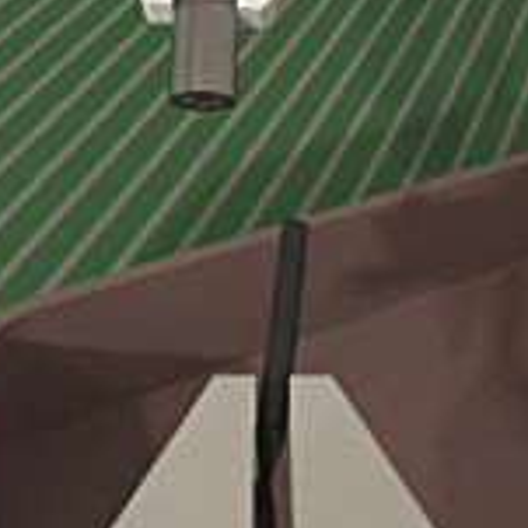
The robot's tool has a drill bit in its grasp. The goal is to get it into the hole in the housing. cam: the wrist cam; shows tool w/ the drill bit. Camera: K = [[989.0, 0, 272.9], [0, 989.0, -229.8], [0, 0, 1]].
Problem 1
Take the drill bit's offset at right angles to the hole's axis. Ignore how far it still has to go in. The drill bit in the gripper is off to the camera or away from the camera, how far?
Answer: To the camera, 10 mm.
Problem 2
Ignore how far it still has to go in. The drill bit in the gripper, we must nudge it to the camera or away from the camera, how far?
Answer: Away from the camera, 10 mm.
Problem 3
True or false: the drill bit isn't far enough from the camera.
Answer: True
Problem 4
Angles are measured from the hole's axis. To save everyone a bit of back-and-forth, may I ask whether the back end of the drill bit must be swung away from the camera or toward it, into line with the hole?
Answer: Away
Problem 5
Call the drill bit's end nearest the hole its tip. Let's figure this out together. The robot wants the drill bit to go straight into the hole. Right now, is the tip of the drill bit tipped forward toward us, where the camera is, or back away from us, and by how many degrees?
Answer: Back away from us, 6.2 degrees.
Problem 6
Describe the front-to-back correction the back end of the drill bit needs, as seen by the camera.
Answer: Leaning away from the camera
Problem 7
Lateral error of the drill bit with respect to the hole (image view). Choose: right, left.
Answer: Right
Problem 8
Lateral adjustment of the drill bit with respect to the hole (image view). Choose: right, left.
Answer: Left
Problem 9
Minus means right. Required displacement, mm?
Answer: 17 mm
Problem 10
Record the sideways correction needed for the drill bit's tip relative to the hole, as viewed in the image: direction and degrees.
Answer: Left, 7.8°
